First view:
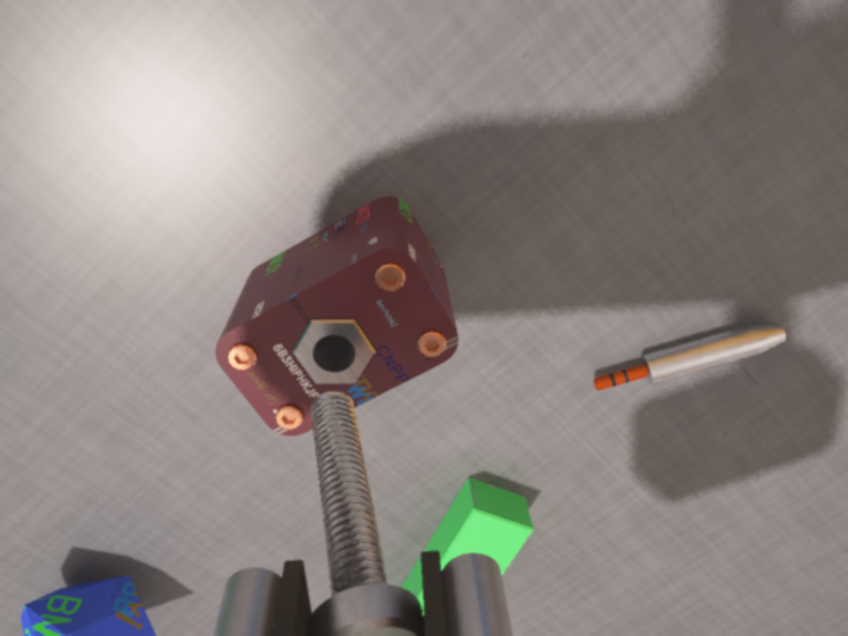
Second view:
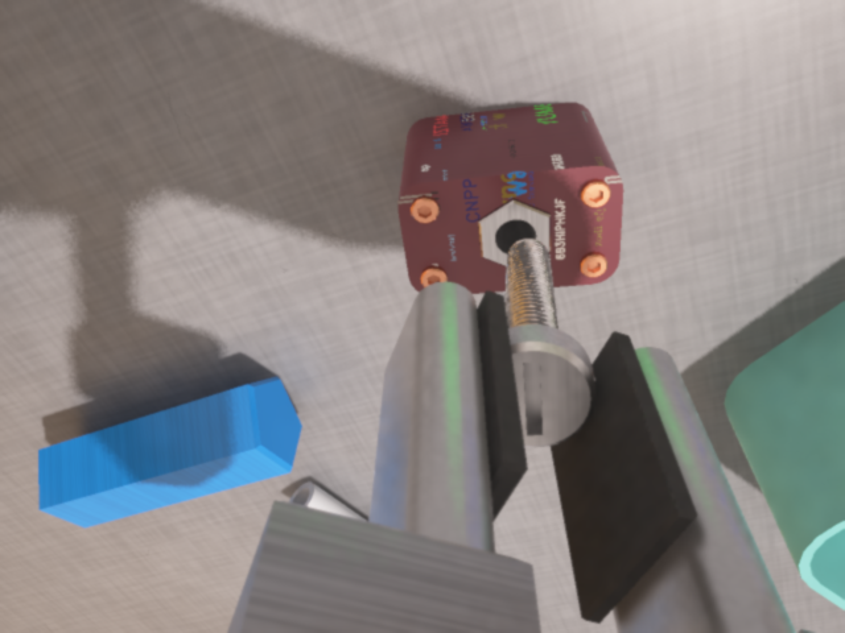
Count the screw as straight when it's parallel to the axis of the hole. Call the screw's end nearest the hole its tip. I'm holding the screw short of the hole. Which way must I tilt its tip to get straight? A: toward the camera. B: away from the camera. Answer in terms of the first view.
B
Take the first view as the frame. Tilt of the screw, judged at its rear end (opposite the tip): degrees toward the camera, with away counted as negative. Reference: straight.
-6.4°
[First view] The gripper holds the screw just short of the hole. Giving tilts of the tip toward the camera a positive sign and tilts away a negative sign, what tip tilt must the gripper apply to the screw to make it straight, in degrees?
-6.4°
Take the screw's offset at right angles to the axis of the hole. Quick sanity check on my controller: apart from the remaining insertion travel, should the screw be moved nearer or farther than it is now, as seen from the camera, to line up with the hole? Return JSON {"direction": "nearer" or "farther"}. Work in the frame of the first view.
{"direction": "nearer"}
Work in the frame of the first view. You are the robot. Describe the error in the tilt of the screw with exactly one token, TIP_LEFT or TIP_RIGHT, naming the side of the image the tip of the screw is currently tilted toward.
TIP_LEFT
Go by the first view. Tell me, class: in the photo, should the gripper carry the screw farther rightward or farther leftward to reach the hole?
It should carry it farther leftward.
